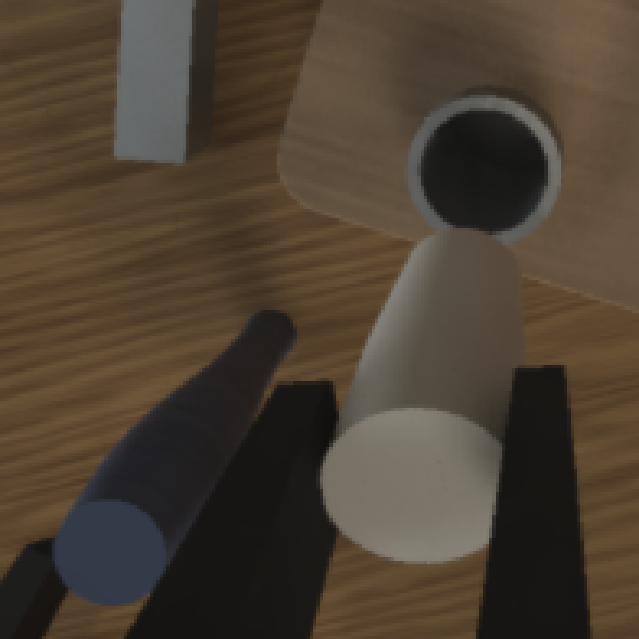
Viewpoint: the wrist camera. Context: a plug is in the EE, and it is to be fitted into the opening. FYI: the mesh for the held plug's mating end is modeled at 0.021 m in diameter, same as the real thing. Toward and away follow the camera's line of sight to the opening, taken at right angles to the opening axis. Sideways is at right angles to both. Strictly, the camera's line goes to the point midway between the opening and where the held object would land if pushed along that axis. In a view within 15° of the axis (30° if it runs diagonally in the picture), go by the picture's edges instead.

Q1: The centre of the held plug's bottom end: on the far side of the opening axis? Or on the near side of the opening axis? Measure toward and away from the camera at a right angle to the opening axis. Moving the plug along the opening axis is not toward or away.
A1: Far side
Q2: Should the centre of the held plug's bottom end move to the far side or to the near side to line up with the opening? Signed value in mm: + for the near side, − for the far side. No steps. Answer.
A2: 6
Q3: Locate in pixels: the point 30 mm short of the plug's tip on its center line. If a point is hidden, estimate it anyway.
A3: [431, 431]
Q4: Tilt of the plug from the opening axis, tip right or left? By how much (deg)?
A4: Left, 7 degrees
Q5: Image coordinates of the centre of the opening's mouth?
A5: [483, 172]
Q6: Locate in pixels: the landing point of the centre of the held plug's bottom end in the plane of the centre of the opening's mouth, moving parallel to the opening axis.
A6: [489, 211]
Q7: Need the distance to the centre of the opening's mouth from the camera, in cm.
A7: 20.1 cm
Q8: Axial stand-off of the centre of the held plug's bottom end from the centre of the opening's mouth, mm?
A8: 29 mm
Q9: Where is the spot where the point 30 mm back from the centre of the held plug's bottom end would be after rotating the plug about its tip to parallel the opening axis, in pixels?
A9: [424, 376]
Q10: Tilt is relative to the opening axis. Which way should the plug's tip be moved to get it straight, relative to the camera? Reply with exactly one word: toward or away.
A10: away
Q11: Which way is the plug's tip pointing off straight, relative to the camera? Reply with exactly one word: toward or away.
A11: toward
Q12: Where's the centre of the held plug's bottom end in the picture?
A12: [463, 277]
